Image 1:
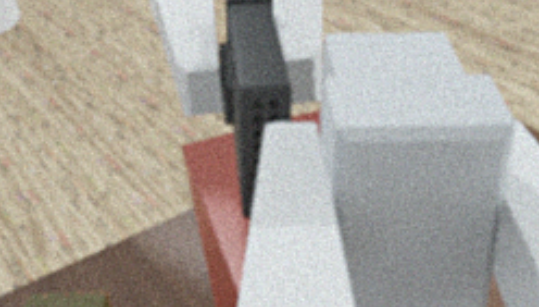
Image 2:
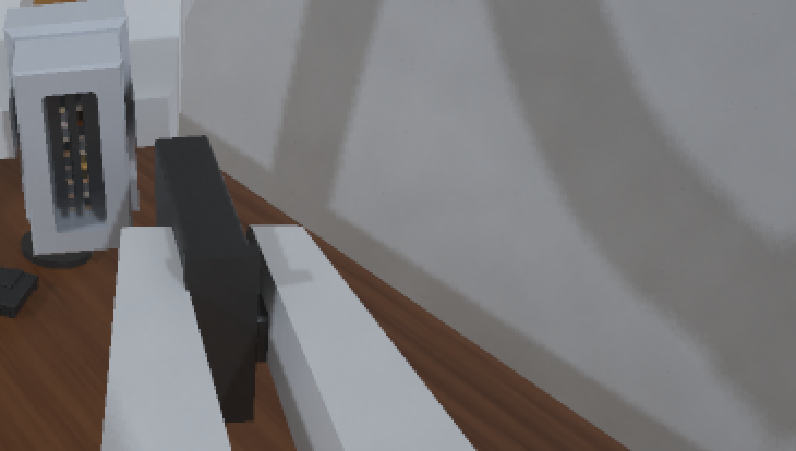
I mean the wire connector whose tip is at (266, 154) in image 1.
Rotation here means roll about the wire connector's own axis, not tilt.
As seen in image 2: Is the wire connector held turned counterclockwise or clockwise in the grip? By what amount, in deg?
4° counterclockwise

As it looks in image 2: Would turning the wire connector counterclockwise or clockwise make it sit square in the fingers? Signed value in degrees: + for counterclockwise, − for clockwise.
-4

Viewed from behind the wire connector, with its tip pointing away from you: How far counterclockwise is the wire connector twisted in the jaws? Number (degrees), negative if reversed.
4

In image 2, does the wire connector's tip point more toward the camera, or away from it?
Away
